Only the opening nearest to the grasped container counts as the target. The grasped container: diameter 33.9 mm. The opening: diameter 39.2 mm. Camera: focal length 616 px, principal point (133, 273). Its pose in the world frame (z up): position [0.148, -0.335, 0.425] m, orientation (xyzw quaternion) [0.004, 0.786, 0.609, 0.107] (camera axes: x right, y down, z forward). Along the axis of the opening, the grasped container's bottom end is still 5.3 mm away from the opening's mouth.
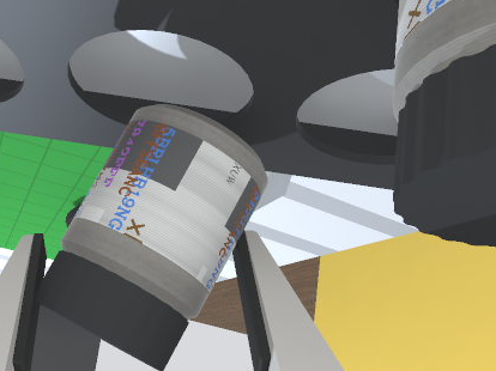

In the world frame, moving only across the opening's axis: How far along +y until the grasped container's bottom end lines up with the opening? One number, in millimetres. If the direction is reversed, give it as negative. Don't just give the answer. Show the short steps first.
Move right ≈ -11.3 mm, along [-0.99, 0.14, 0.00]
Move farther from the camera ≈ -11.7 mm, along [0.14, 0.99, 0.00]
y: -11.3 × 0.14 + -11.7 × 0.99 = -13.2 mm
So: -13.2
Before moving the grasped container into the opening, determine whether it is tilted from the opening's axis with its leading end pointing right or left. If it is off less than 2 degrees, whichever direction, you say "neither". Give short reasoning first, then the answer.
Leading end at (203, 145)
30 mm back along its center line: (139, 259)
If it were straight, that would be at (184, 272)
The difference has a component of 46.2 px left
At about 4.62 px/mm, that's 46.2 / 4.62 = 10.0 mm
Its rear end leans asin(10.0 / 30) = 19° that way, so its leading end points right
So: right
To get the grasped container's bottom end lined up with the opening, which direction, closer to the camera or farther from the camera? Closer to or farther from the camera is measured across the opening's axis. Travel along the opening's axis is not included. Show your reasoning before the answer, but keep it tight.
Leading end at (203, 145), opening at (159, 89)
Gap along the axis ≈ 5.3 mm
Pushed straight in, it lands at (206, 124)
Its miss has a component of 27.2 px farther from the camera
Scale that way ≈ 2.32 px/mm
Offset = 27.2 / 2.32 = 11.7 mm
So: closer
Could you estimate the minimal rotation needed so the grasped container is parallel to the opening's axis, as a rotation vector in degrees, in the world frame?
[2, -20, 0]
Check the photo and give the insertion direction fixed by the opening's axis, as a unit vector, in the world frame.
[0.00, 0.00, -1.00]
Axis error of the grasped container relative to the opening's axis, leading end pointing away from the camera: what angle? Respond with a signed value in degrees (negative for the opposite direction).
-5
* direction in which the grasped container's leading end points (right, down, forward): [0.48, -0.87, 0.13]
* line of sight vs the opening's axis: 60 degrees
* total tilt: 20 degrees
